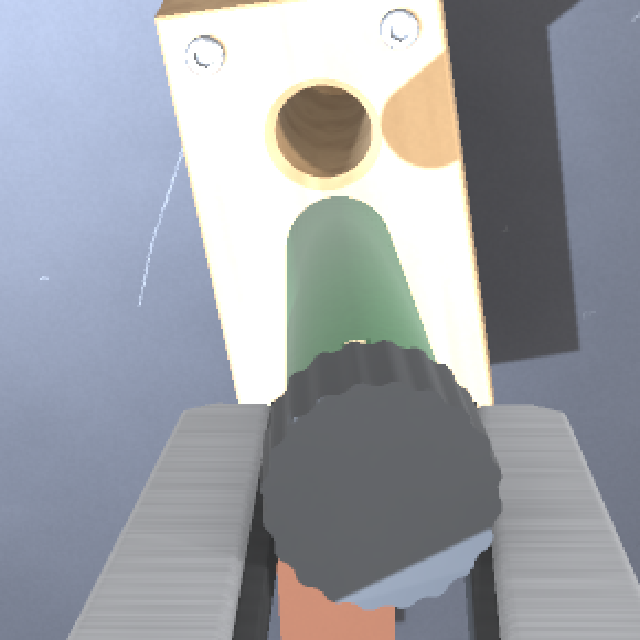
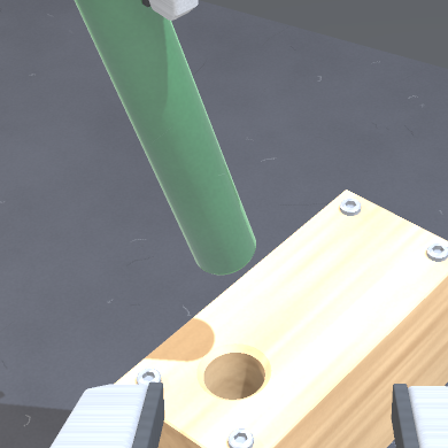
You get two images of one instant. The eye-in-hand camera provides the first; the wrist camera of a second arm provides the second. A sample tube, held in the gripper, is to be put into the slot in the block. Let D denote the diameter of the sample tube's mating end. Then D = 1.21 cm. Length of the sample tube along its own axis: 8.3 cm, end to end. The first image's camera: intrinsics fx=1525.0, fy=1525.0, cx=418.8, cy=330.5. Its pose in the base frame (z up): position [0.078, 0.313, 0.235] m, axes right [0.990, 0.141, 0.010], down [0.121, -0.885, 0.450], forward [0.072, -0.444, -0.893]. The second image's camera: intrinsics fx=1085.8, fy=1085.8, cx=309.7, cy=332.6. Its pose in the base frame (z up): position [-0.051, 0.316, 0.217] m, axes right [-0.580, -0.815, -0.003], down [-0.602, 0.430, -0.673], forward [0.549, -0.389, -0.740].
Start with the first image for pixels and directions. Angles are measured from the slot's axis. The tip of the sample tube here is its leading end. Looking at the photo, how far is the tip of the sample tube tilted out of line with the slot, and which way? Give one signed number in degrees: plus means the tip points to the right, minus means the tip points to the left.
-3°

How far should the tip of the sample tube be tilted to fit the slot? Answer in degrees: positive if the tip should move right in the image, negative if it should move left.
+3°

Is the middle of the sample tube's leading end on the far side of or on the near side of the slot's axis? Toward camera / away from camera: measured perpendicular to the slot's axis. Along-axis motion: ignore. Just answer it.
Far side

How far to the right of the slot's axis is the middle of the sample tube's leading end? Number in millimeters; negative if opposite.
+3

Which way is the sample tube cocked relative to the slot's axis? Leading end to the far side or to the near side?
Far side

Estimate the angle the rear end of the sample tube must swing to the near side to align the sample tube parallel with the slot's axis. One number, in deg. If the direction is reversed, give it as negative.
-13
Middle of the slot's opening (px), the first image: (323, 135)
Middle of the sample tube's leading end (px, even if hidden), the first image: (338, 247)
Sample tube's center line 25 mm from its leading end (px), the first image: (347, 294)
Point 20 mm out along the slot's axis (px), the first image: (315, 191)
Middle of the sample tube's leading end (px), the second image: (226, 252)
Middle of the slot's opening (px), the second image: (234, 371)
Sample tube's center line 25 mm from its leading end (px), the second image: (187, 159)
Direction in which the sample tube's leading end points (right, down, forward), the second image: [0.21, 0.58, 0.78]
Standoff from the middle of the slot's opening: 30 mm
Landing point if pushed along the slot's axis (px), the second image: (235, 355)
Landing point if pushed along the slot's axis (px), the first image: (347, 156)

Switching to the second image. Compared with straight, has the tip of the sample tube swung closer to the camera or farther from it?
farther
